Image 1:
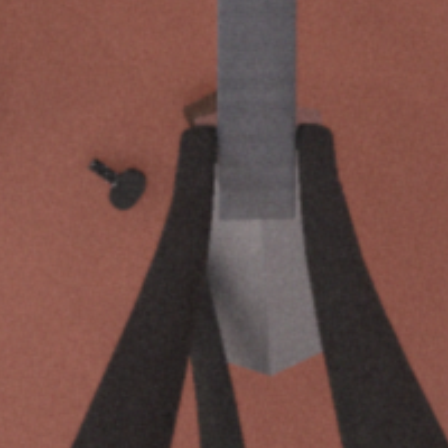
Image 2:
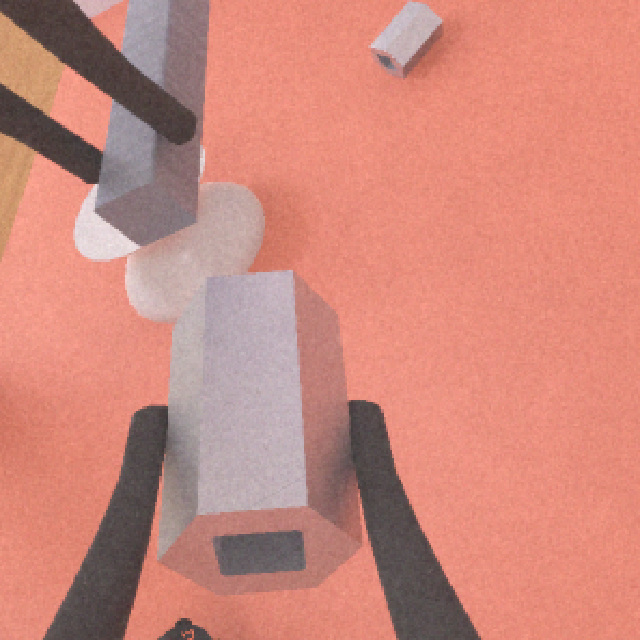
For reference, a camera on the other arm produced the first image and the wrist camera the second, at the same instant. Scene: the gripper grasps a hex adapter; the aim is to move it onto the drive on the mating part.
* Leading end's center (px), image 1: [258, 128]
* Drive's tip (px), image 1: [256, 198]
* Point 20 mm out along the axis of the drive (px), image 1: [256, 308]
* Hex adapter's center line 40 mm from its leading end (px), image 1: [269, 317]
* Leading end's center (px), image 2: [255, 319]
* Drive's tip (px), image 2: [145, 215]
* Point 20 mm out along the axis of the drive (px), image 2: [133, 321]
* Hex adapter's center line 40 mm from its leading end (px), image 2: [260, 541]
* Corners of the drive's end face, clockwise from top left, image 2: [91, 210], [151, 181], [199, 221], [140, 247]
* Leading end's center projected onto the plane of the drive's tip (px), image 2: [255, 302]
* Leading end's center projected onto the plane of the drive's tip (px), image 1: [258, 112]
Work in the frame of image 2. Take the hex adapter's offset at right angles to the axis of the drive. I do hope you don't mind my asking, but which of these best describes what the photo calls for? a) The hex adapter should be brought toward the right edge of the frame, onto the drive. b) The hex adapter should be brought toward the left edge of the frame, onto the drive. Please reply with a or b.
b
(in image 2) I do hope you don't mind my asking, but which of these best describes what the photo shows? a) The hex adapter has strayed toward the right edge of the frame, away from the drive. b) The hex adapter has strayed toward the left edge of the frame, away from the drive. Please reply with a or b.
a
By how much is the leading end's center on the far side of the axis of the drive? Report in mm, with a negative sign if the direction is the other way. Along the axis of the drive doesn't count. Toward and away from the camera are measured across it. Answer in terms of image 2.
24.8
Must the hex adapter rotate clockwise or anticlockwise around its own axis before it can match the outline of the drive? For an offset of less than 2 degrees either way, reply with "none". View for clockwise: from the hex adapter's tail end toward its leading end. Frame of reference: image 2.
Anticlockwise
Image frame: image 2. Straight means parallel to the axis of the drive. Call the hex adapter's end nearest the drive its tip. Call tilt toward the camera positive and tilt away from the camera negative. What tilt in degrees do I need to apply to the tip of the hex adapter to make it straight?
+5°
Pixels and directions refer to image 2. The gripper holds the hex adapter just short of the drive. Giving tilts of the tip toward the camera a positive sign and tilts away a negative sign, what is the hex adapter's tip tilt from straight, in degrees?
-5°
